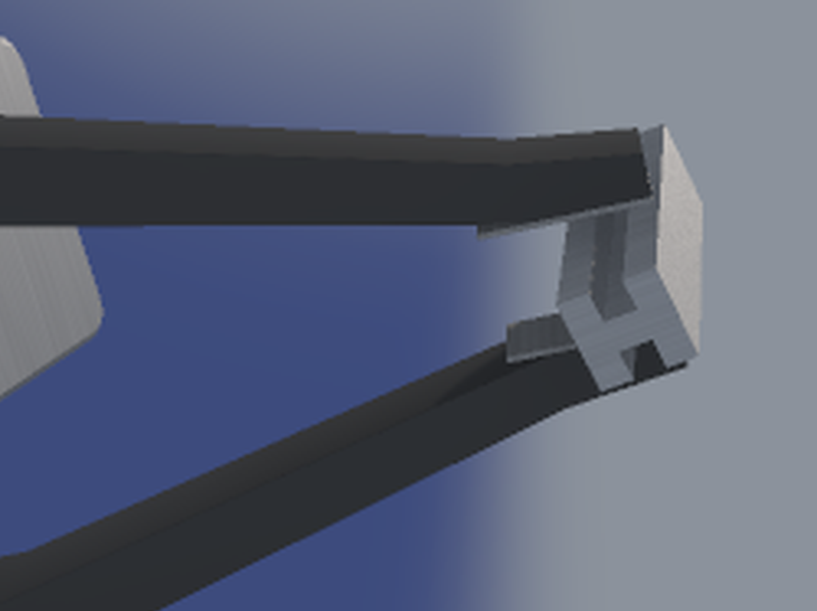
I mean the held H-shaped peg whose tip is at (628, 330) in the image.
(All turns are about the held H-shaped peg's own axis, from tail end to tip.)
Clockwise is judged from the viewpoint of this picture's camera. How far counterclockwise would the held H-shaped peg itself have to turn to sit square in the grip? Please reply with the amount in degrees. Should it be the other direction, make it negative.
-12

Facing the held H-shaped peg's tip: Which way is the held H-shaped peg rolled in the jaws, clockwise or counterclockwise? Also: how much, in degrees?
12 deg counterclockwise

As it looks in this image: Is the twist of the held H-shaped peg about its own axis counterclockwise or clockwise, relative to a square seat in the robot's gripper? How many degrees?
12 deg counterclockwise
